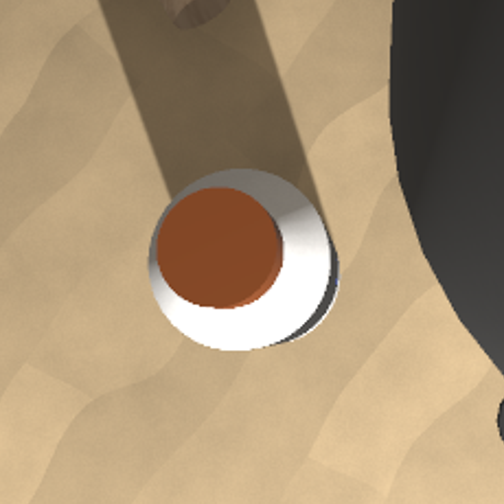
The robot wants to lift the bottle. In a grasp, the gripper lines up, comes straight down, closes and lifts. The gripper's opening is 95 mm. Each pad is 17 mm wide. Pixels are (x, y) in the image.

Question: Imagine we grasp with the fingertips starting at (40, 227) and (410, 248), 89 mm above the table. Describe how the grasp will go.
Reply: It's held firmly, and lifts cleanly.
